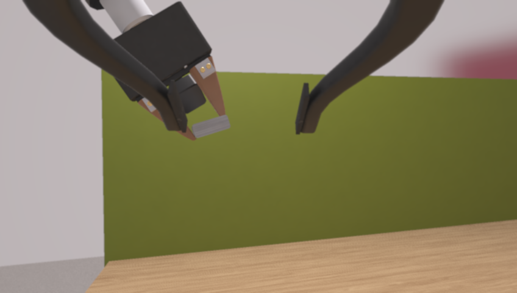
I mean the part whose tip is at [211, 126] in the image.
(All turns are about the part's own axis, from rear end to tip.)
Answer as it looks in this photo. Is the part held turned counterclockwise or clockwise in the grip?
Clockwise
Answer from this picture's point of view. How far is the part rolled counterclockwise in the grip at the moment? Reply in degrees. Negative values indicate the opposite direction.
-17
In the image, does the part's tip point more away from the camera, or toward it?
Toward
